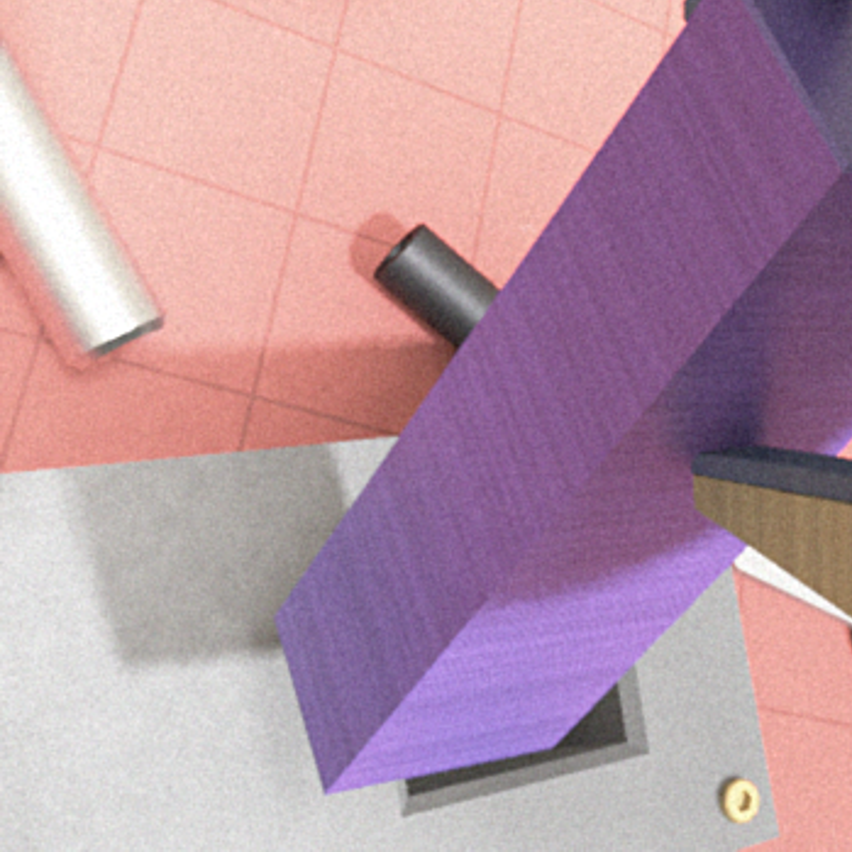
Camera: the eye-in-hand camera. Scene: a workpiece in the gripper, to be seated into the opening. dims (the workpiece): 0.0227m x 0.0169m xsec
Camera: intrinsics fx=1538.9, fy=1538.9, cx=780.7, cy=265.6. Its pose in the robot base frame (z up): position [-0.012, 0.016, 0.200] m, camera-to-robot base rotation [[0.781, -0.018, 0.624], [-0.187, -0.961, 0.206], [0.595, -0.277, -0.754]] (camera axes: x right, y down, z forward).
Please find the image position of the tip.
(414, 686)
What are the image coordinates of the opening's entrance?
(515, 668)
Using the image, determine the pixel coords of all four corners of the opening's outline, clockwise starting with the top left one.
(386, 589), (604, 554), (635, 741), (414, 797)
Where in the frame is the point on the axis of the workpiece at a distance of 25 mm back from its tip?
(537, 538)
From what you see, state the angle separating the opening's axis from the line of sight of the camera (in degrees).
28
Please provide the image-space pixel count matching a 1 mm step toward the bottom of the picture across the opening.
9.2
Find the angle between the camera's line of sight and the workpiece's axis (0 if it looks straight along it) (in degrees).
37
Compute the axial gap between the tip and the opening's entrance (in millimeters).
23.6
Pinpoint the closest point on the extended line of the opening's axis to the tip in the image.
(624, 649)
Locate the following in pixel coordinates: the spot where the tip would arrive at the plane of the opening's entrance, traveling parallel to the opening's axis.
(319, 702)
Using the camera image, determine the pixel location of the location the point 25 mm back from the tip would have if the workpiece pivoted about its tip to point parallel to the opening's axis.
(546, 663)
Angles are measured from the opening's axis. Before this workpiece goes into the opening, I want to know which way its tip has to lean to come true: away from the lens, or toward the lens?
Away from the lens
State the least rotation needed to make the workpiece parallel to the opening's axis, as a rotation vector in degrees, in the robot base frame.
[24, -5, 0]
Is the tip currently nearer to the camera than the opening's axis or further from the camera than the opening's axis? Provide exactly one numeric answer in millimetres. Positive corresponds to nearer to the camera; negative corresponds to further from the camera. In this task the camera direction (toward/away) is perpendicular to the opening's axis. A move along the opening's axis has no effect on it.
22.6
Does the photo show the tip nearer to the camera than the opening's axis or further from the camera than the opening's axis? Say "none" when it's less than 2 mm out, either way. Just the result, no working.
Nearer
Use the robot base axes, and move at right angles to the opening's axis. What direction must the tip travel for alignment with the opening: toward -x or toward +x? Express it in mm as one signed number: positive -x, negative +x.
-22.6
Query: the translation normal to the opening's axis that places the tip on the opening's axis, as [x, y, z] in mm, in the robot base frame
[22.6, -0.6, 0.0]
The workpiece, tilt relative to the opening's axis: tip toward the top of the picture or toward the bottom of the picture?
Down
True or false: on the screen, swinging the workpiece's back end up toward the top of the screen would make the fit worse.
True
